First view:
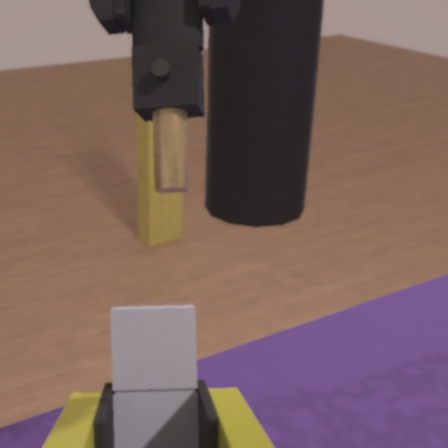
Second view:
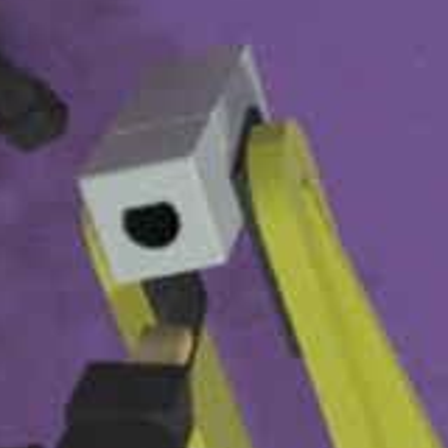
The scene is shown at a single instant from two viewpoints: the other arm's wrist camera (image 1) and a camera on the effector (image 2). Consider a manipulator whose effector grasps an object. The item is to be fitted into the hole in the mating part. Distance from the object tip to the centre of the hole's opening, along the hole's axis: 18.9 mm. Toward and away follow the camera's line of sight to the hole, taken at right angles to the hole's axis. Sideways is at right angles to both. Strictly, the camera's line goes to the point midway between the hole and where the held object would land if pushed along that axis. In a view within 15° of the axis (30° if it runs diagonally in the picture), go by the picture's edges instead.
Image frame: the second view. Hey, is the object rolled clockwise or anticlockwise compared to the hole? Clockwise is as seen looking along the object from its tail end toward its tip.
Clockwise

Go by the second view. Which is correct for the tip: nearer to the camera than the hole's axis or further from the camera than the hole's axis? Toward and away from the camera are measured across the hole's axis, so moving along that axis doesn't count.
Further

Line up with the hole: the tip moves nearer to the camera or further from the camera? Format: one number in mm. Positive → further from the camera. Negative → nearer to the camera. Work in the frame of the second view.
-2.6
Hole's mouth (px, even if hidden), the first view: [152, 307]
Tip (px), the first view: [171, 191]
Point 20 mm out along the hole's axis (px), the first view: [149, 191]
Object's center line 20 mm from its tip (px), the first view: [168, 68]
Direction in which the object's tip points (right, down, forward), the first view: [0.03, 1.00, 0.02]
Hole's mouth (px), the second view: [151, 222]
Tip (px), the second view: [166, 338]
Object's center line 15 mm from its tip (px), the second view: [137, 405]
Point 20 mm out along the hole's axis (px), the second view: [113, 296]
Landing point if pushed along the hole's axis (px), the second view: [197, 265]
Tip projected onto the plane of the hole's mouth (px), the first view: [174, 305]

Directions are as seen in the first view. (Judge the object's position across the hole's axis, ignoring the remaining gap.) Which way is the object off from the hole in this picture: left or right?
right

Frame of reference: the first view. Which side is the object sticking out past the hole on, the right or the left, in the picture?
right
